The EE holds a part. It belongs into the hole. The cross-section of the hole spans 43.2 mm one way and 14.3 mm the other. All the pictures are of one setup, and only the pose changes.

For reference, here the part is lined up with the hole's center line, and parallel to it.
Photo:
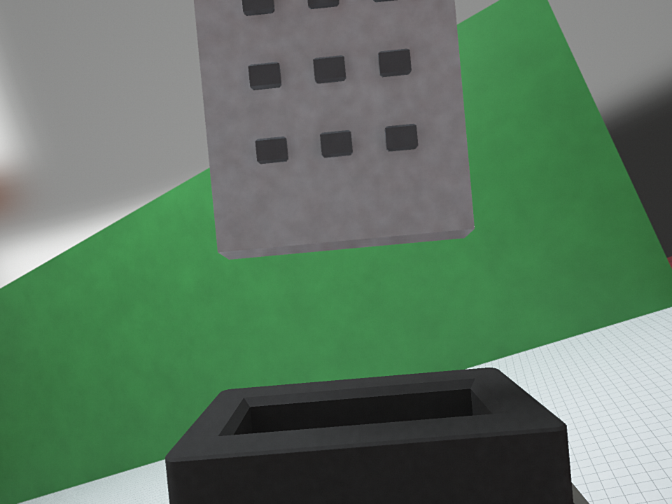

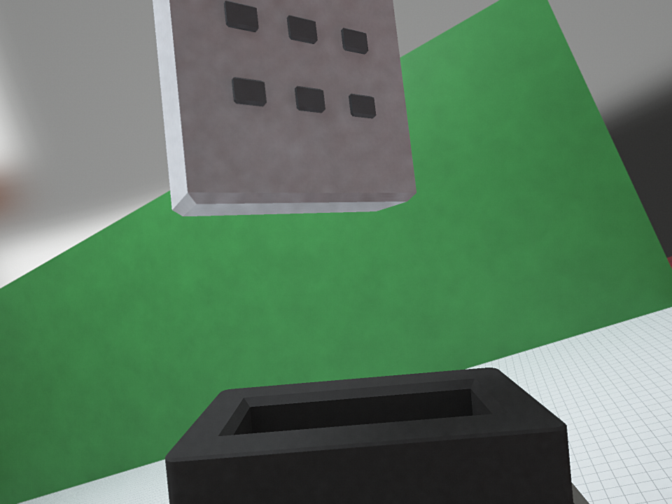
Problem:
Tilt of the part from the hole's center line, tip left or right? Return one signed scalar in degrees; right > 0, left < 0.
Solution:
1
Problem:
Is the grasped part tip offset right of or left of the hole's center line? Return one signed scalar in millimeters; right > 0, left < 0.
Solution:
-6.9
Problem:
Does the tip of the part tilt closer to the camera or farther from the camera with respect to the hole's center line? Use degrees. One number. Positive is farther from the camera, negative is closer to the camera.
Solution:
-4
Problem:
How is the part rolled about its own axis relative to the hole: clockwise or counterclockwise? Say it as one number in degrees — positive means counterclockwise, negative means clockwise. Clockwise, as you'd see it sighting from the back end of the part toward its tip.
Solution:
32
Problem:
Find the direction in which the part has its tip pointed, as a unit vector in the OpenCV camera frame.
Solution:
[0.11, 0.99, -0.05]

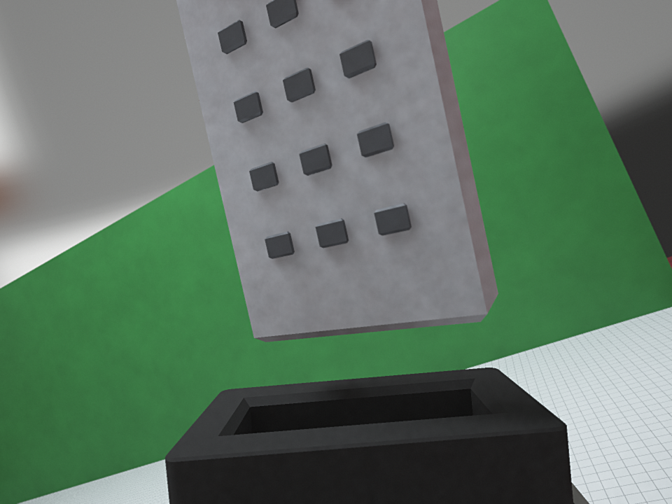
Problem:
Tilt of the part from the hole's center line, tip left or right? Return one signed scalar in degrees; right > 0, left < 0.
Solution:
7
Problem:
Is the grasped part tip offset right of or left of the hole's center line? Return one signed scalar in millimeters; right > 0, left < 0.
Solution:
3.2
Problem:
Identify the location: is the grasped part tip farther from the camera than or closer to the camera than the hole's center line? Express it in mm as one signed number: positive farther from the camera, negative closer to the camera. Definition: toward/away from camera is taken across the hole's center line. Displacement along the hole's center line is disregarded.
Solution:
-0.9
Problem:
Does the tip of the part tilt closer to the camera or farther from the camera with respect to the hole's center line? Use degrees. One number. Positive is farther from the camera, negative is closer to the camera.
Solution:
2
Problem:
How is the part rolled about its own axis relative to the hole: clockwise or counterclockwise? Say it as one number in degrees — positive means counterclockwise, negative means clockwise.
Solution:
-27
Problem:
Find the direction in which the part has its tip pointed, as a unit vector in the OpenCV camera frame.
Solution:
[0.22, 0.98, 0.03]

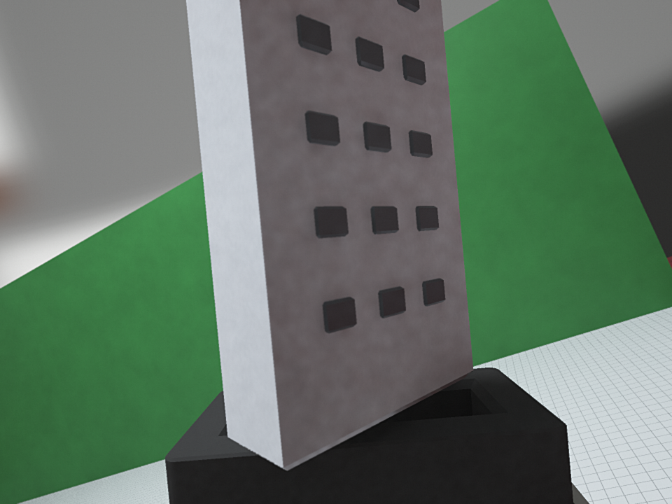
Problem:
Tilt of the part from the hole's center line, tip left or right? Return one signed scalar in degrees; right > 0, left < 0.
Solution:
0
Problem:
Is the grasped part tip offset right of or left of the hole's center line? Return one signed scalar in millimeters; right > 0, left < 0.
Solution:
1.4
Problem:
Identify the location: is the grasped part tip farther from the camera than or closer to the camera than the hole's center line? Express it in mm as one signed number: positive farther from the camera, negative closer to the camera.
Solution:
-8.6
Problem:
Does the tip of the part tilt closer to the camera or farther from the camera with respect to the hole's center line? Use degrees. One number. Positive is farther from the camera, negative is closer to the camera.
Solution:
0
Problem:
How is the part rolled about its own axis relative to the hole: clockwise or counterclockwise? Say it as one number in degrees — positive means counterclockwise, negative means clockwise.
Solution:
44
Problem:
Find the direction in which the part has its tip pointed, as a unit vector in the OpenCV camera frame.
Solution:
[0.09, 1.00, 0.01]

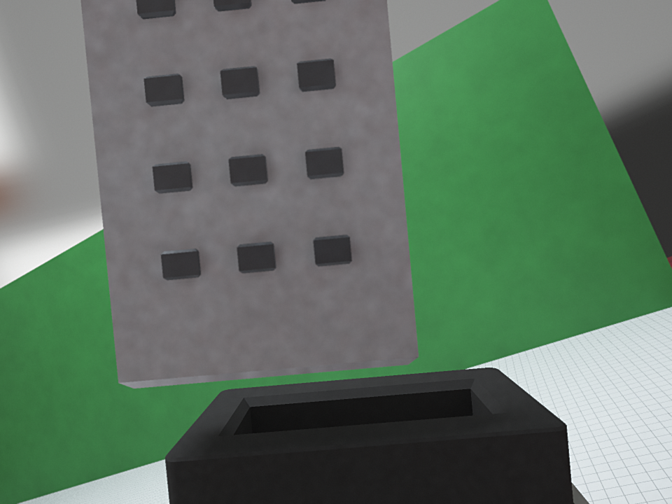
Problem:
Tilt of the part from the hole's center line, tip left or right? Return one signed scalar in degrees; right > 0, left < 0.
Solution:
0
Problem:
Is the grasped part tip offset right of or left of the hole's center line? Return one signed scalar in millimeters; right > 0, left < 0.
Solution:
-13.2
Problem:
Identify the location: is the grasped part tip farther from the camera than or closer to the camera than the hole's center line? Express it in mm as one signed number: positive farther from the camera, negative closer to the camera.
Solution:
-9.5
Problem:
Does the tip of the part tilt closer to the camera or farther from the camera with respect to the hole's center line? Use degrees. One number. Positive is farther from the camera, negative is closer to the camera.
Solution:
0
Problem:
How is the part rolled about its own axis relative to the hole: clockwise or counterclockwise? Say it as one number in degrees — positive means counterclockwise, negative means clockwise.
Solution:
0
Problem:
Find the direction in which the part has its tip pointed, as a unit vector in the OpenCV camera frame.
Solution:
[0.09, 1.00, 0.01]

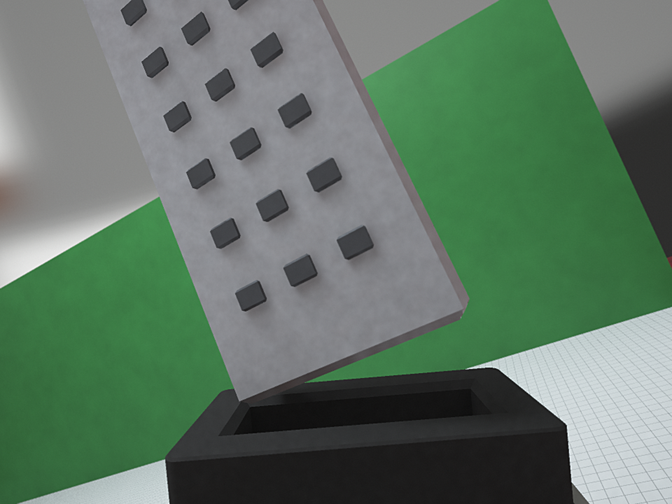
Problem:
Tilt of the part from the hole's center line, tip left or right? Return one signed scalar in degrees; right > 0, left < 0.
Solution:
19
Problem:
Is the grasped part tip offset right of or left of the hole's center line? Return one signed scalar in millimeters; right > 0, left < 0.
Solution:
0.1
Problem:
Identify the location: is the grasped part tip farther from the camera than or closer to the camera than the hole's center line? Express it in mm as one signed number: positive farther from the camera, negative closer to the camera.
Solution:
-2.3
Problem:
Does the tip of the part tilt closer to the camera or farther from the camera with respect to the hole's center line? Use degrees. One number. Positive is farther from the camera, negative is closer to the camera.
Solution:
-9
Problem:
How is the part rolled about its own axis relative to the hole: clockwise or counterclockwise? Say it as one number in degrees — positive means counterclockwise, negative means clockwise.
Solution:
-19
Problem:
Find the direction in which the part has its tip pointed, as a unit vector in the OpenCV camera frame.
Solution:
[0.41, 0.90, -0.15]

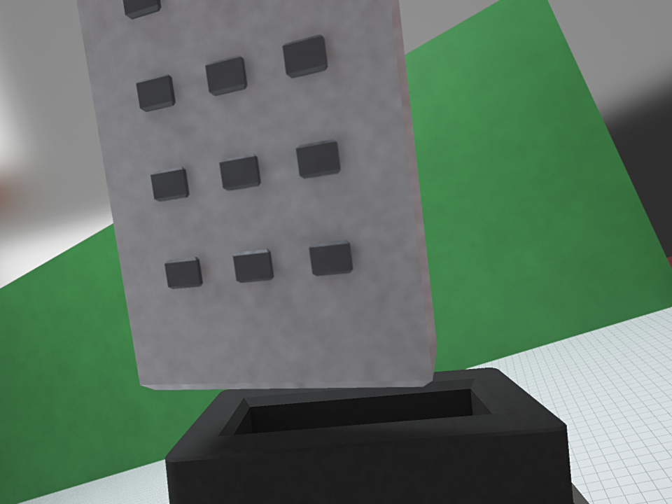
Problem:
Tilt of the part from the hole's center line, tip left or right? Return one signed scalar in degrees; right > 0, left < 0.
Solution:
2
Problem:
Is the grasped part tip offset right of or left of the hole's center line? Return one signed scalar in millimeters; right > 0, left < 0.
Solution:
-10.7
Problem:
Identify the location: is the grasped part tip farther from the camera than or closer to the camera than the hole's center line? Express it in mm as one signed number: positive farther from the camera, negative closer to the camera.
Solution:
-12.8
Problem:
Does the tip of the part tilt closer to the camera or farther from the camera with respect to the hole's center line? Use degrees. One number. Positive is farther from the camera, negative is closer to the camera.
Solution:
3
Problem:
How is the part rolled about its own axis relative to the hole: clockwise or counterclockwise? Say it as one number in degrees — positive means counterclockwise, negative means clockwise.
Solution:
-15
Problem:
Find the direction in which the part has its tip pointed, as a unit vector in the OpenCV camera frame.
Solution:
[0.13, 0.99, 0.07]

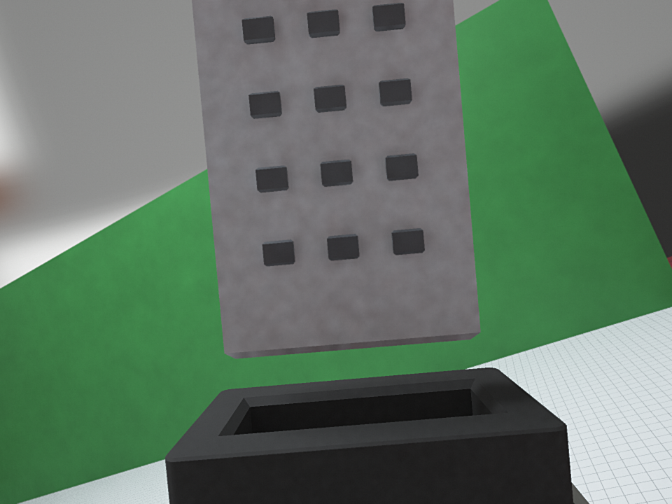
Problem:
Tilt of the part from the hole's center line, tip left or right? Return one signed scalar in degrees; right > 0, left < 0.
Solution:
0
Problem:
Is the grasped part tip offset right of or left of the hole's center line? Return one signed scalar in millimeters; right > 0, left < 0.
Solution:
-0.5
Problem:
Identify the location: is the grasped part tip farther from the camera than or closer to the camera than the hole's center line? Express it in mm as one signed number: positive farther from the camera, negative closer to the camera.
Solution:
0.0
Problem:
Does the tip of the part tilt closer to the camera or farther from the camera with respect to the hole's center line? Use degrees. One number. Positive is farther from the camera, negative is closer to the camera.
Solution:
0
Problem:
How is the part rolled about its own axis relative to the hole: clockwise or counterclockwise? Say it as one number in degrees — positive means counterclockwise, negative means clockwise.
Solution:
0
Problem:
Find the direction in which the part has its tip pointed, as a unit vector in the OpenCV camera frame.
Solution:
[0.09, 1.00, 0.02]
